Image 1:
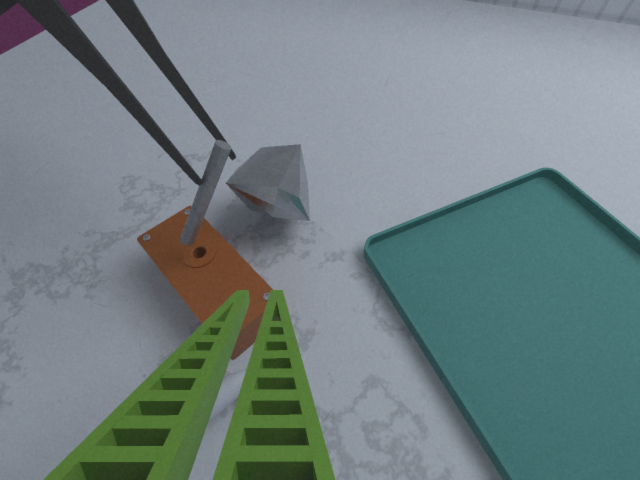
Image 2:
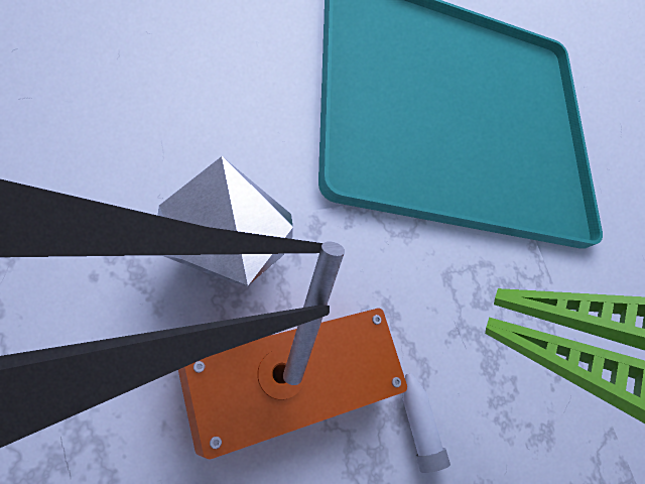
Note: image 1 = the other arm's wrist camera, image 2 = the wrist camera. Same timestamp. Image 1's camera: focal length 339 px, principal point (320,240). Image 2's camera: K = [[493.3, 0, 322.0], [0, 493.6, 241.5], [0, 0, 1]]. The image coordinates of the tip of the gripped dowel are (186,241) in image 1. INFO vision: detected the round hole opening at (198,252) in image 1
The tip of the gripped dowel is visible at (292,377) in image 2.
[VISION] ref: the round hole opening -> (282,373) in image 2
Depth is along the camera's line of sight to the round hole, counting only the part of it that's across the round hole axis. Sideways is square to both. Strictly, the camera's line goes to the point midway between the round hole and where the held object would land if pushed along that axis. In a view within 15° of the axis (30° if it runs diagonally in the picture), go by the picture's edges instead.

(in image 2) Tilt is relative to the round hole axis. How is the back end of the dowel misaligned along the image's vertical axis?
Tilted up
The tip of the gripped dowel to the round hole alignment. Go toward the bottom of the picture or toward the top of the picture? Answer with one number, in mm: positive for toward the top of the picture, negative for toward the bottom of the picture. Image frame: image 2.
2.6
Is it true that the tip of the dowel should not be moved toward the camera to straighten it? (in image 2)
Yes
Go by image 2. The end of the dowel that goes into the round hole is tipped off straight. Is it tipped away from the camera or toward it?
toward
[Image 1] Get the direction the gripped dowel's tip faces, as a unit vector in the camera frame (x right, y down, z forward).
[-0.47, 0.71, 0.52]
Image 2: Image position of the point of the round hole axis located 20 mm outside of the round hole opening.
(295,369)
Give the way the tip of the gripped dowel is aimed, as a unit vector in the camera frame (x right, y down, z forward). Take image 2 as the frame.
[-0.24, 0.81, 0.54]
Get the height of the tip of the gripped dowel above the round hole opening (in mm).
14.7 mm
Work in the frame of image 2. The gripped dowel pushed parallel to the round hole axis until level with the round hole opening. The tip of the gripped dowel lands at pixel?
(282,380)
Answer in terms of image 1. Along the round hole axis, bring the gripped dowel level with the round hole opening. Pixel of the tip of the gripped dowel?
(194,254)
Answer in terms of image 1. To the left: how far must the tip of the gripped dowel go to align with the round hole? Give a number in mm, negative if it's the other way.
-2.7
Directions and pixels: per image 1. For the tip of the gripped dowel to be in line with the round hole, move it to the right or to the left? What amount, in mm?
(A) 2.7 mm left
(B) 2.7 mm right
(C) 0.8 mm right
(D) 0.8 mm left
B
